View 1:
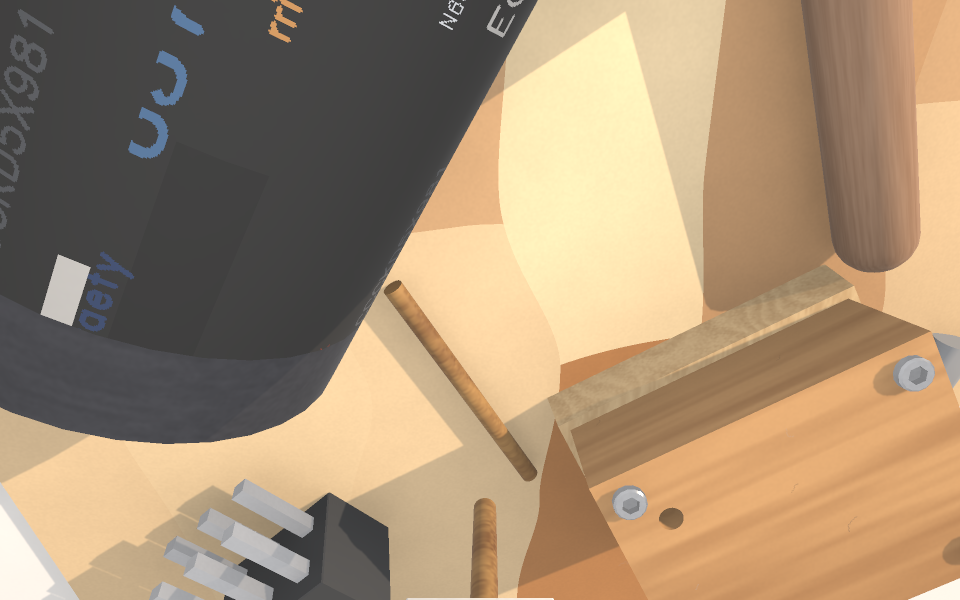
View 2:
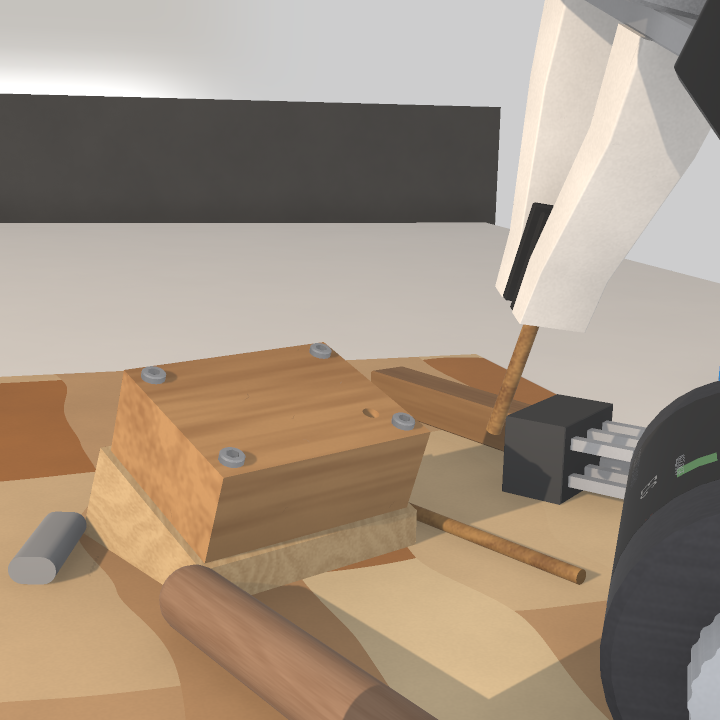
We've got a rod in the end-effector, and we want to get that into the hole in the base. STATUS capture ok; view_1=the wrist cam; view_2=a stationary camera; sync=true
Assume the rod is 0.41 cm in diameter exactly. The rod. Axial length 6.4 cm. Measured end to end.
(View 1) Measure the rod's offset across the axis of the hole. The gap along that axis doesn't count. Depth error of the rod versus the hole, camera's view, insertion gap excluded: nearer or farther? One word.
nearer
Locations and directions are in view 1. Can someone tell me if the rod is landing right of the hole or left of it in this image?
It's landing left of it.
